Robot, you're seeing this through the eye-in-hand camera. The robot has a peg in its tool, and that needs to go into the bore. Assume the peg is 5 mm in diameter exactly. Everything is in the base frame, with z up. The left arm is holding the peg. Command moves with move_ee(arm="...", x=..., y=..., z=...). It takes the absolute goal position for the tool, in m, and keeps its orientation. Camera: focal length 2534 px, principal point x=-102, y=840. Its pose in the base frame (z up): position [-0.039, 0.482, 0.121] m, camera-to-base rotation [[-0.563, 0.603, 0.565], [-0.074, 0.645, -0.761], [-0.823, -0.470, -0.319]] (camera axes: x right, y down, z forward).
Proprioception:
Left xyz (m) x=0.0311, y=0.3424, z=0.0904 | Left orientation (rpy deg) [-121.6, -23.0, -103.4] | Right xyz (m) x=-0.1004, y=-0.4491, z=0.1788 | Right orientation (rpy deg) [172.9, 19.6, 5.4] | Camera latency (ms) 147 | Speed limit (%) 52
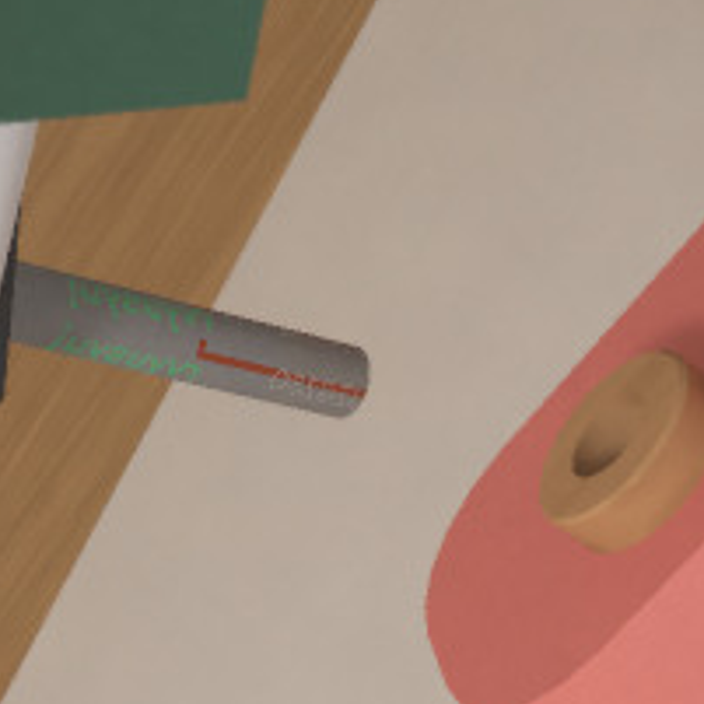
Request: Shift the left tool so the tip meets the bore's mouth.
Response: move_ee(arm="left", x=0.0247, y=0.3393, z=0.0720)
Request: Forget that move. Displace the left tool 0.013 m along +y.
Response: move_ee(arm="left", x=0.0311, y=0.3554, z=0.0904)
